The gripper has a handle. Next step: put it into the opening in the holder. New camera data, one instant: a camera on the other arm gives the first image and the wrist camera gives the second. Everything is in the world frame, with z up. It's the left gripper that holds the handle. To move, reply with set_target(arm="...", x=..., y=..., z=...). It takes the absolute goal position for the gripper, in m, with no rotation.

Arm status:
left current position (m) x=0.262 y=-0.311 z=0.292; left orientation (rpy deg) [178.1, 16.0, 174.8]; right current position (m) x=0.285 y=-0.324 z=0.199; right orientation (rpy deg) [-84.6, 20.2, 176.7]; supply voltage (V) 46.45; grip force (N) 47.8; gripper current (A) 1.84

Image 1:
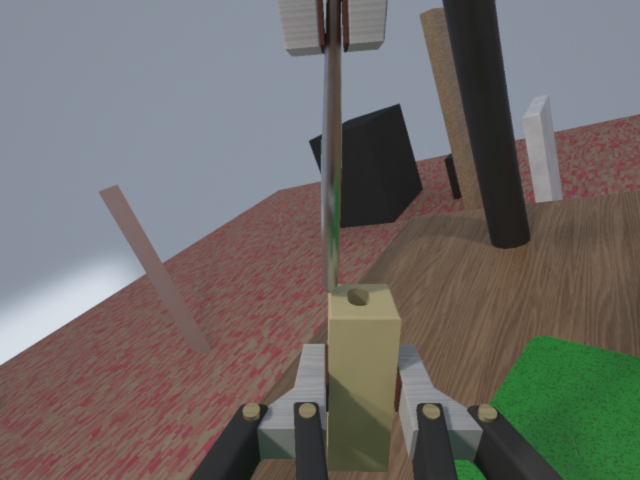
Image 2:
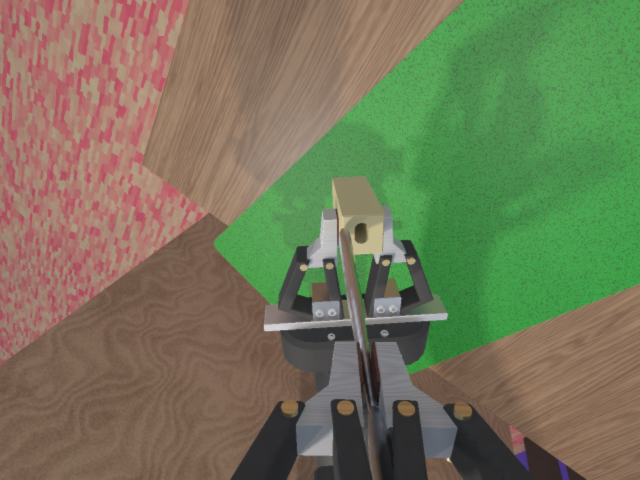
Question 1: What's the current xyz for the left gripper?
x=0.262 y=-0.311 z=0.292
